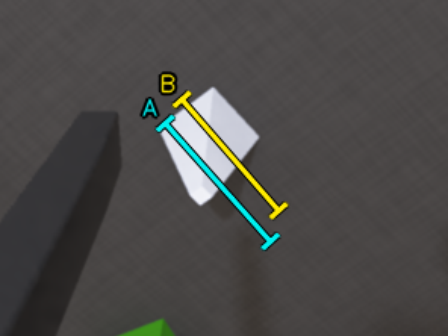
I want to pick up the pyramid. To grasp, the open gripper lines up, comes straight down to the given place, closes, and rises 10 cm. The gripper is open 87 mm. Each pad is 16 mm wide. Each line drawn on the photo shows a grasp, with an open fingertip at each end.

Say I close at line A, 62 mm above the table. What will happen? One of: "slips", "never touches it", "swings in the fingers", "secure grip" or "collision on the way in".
never touches it
